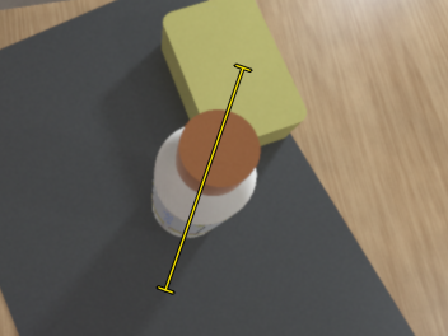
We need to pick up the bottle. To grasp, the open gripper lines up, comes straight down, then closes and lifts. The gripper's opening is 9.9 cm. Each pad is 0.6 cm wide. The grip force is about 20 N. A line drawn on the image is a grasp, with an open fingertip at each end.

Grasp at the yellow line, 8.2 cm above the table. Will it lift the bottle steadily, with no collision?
Yes
